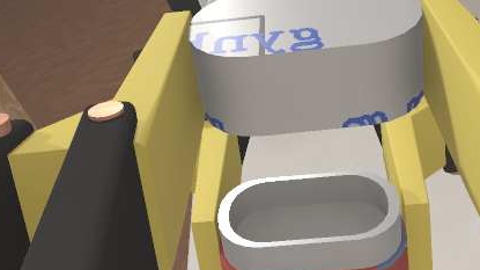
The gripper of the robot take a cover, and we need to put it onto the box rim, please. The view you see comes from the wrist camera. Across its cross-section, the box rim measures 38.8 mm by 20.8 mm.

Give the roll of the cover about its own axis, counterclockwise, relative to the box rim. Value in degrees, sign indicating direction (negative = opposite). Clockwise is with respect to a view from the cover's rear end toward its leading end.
0.9
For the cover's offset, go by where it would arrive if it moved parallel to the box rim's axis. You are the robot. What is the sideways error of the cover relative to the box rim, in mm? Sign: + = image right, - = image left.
+3.8 mm
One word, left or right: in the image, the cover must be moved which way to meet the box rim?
left
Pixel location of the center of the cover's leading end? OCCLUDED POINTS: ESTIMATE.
(312, 92)
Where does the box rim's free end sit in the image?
(307, 207)
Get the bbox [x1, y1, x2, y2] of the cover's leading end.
[204, 54, 423, 137]
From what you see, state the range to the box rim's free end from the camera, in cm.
16.1 cm
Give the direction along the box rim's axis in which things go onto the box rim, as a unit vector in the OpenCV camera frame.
[0.12, 0.88, 0.46]
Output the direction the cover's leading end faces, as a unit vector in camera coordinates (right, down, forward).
[0.12, 0.88, 0.46]
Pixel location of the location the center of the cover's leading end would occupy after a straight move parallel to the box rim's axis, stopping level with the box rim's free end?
(325, 204)
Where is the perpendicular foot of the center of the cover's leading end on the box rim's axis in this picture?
(293, 94)
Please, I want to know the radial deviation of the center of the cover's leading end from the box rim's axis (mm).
3.8 mm
